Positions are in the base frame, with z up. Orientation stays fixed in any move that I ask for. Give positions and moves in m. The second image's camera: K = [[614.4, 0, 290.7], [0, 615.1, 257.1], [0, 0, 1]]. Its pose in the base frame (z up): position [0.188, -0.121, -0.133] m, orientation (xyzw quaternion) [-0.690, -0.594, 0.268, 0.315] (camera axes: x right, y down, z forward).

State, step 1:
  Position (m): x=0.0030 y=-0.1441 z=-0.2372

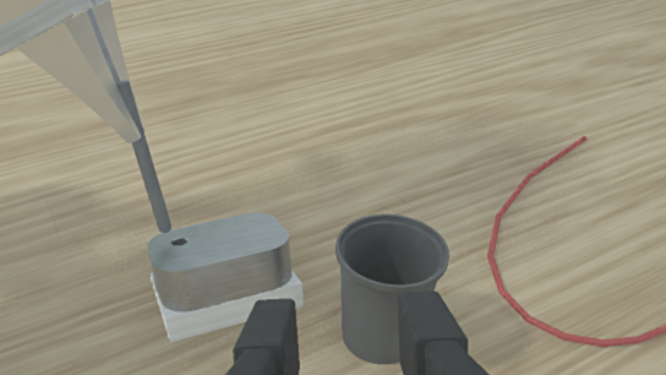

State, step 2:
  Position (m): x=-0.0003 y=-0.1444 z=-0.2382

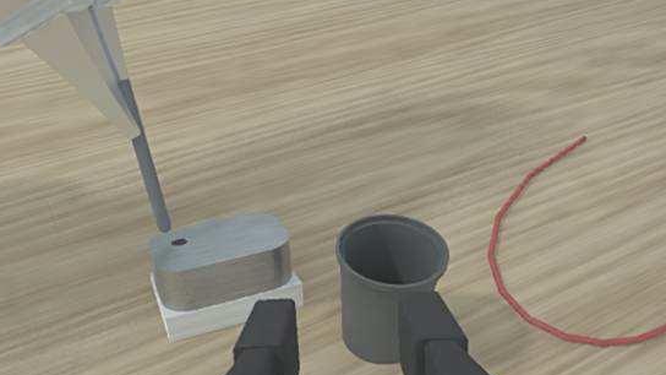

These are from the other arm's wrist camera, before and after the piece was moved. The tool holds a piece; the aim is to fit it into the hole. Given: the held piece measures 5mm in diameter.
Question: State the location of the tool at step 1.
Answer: x=0.0030 y=-0.1441 z=-0.2372

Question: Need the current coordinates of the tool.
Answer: x=-0.0003 y=-0.1444 z=-0.2382
